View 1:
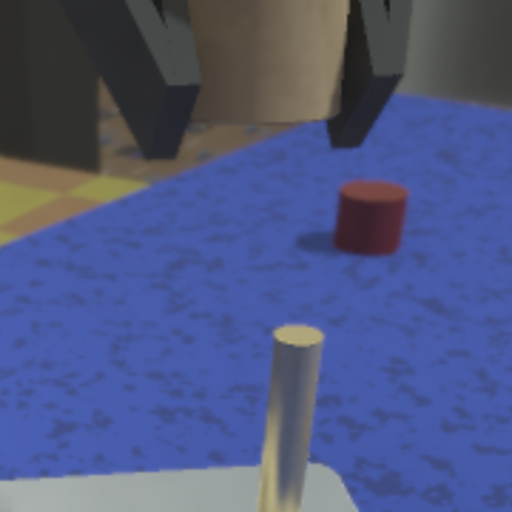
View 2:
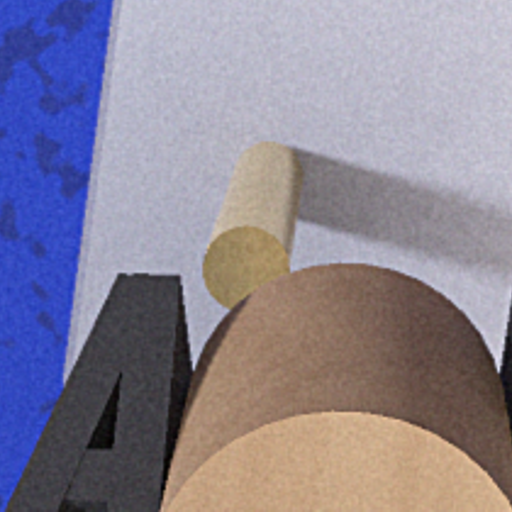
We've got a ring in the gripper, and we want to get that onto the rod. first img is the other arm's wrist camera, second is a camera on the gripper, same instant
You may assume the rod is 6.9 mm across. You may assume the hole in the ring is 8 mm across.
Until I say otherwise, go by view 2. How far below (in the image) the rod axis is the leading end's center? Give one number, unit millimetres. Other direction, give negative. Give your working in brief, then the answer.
Leading end at (346, 413), rod at (245, 269)
Gap along the axis ≈ 27.3 mm
Pushed straight on, it lands at (348, 296)
Its miss has a component of 27.2 px down in the image
Scale that way ≈ 12.59 px/mm
Offset = 27.2 / 12.59 = 2.2 mm
So: 2.2

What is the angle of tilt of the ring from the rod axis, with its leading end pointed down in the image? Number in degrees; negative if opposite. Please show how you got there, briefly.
Leading end at (346, 413)
10 mm back along its center line: (343, 490)
If it were straight, that would be at (345, 471)
The difference has a component of 18.8 px down in the image
At about 17.14 px/mm, that's 18.8 / 17.14 = 1.1 mm
Its back end leans asin(1.1 / 10) = 6° that way, so its leading end points up in the image
So: -6

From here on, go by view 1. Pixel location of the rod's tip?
(298, 335)

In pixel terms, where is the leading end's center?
(254, 114)

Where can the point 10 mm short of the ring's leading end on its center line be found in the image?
(259, 16)

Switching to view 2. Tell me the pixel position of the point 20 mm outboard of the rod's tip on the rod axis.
(227, 345)

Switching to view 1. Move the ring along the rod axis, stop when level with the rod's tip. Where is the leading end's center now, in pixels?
(238, 334)

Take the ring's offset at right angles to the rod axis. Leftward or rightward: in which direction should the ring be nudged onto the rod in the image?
Rightward

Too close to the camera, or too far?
Too close.

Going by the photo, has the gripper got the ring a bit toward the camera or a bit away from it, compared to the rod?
A bit toward the camera, 1.1 mm.
